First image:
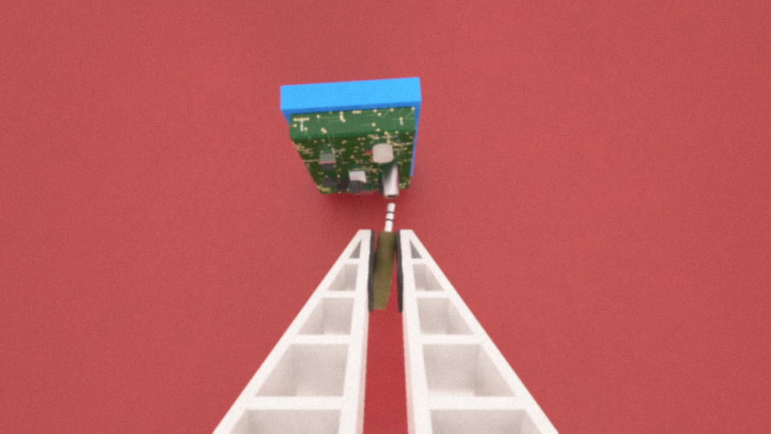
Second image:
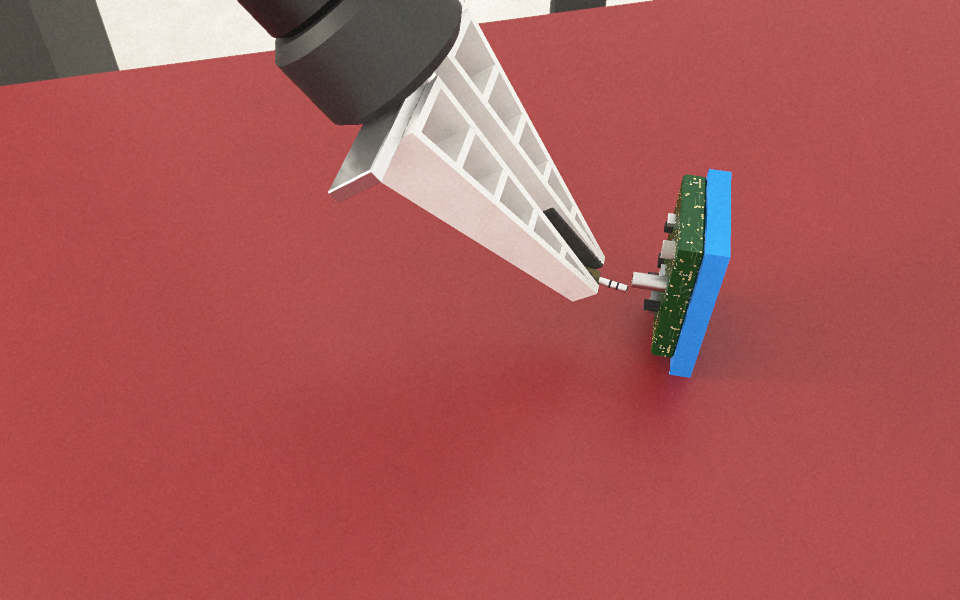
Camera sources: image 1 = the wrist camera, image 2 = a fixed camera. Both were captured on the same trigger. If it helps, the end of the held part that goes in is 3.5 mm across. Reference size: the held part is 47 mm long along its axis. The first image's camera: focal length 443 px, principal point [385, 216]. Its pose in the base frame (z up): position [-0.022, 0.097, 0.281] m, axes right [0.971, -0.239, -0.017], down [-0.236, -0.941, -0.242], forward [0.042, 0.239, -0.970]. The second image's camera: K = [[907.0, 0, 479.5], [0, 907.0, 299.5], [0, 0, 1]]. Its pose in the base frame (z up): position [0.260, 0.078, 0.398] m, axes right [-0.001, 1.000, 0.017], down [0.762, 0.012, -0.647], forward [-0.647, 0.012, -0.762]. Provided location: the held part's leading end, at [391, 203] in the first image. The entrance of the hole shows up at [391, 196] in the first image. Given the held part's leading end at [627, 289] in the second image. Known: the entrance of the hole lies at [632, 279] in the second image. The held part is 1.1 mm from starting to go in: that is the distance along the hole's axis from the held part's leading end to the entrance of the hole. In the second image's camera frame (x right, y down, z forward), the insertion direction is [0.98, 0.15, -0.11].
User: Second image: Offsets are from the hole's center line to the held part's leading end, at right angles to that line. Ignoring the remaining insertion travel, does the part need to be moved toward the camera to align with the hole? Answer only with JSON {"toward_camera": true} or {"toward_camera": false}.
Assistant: {"toward_camera": true}
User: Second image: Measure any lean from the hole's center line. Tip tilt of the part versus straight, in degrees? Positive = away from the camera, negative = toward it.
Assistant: -6°
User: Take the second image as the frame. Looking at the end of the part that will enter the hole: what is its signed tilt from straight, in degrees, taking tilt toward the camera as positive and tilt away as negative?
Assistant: 6°
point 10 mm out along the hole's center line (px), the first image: [393, 218]
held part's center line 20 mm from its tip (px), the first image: [386, 246]
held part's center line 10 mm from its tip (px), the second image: [606, 282]
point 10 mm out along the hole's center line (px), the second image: [609, 276]
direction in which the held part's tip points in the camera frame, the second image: [0.93, 0.30, -0.21]
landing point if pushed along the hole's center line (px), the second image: [630, 289]
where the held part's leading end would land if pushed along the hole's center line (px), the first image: [391, 200]
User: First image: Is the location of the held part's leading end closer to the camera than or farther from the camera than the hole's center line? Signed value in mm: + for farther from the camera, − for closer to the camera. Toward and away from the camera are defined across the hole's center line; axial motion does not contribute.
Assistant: 7.1
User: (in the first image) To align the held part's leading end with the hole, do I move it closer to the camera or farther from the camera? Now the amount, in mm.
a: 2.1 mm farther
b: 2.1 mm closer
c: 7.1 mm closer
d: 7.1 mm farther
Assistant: c
